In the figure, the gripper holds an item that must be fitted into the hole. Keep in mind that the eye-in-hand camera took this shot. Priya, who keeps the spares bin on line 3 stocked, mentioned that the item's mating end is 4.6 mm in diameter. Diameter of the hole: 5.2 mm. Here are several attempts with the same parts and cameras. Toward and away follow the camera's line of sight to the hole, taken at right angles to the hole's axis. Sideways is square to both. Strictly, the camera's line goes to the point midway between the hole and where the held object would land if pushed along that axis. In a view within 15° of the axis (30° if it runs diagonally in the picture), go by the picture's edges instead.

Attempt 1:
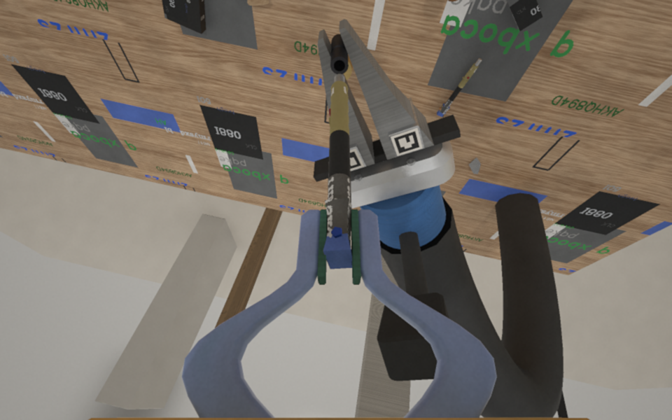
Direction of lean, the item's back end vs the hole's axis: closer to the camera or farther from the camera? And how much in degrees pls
0°
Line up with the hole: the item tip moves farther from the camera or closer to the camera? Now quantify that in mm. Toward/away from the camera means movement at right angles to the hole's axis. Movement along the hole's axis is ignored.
0.0 mm
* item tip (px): (339, 78)
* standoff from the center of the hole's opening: 10.7 mm

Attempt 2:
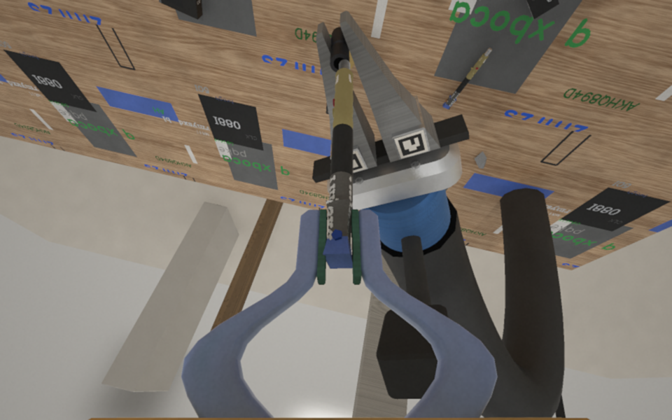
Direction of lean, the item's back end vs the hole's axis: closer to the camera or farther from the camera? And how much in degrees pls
3° farther
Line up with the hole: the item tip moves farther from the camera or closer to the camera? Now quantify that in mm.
0.1 mm closer
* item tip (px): (344, 64)
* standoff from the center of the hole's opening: 0.4 mm

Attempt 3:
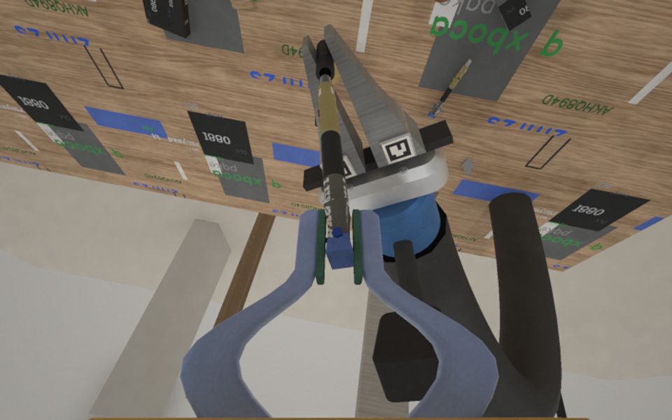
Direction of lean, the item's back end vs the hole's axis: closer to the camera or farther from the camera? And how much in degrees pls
0°
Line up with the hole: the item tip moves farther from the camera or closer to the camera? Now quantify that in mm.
1.7 mm closer
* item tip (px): (325, 79)
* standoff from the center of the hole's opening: 1.6 mm

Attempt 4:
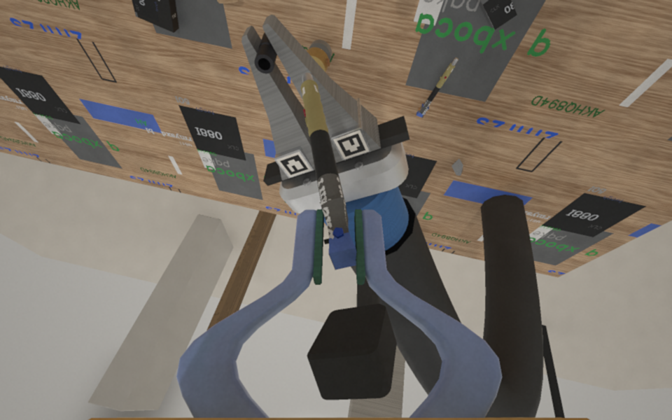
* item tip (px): (307, 77)
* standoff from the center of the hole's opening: 4.2 mm

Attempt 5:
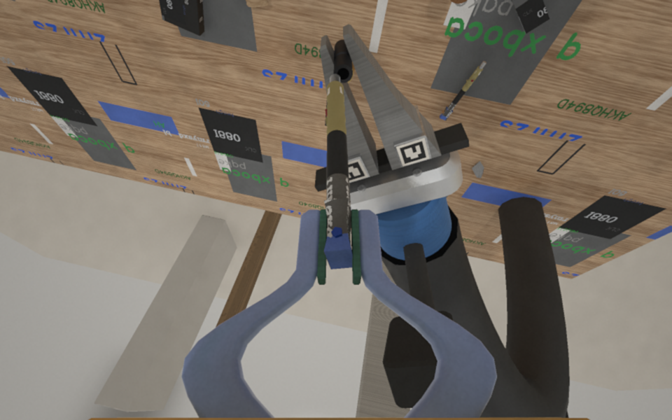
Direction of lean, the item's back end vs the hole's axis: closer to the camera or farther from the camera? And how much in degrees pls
0°
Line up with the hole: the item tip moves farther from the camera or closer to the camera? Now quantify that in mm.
2.0 mm closer
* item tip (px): (334, 78)
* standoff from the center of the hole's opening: 0.2 mm

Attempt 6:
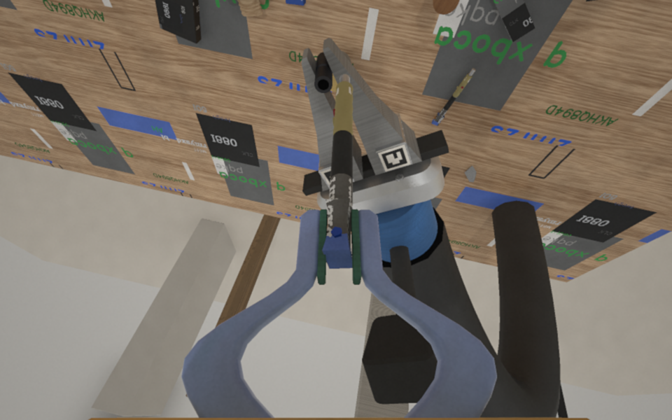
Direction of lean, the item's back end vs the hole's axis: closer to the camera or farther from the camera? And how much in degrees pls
1° farther
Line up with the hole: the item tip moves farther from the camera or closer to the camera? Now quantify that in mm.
4.7 mm farther
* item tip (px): (344, 79)
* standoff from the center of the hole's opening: 3.0 mm

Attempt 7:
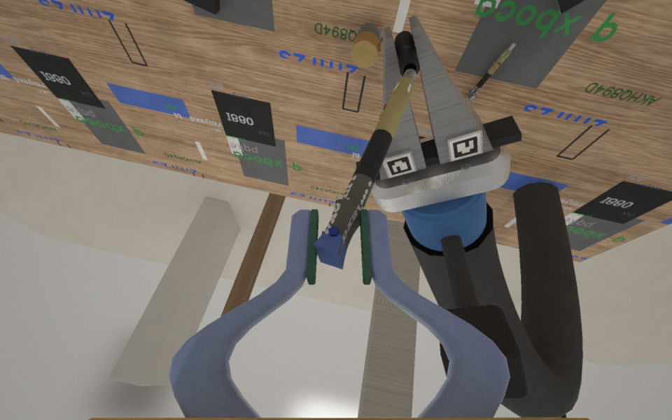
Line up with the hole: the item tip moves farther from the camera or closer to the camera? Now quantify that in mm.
0.0 mm
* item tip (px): (410, 74)
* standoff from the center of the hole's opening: 3.2 mm

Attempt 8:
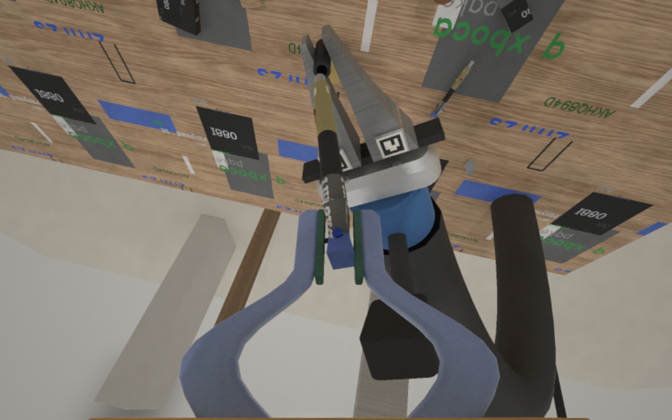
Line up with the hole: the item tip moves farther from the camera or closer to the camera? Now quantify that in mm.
2.7 mm farther
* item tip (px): (320, 78)
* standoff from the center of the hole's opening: 11.6 mm
